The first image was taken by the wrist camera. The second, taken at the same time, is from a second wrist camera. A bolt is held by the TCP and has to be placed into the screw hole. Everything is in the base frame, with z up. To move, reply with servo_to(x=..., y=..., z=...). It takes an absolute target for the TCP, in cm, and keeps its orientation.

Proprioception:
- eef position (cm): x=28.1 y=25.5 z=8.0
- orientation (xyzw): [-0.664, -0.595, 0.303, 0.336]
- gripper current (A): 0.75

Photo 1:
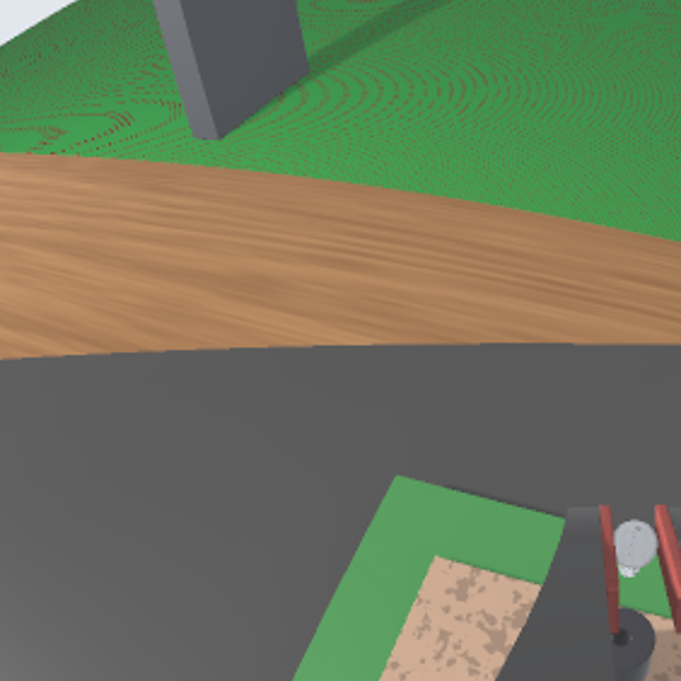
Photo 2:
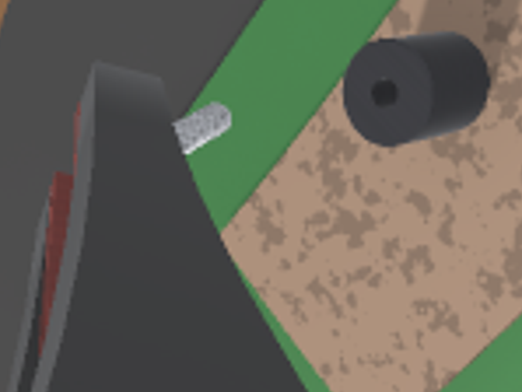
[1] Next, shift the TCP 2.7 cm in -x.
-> servo_to(x=25.4, y=25.5, z=8.0)
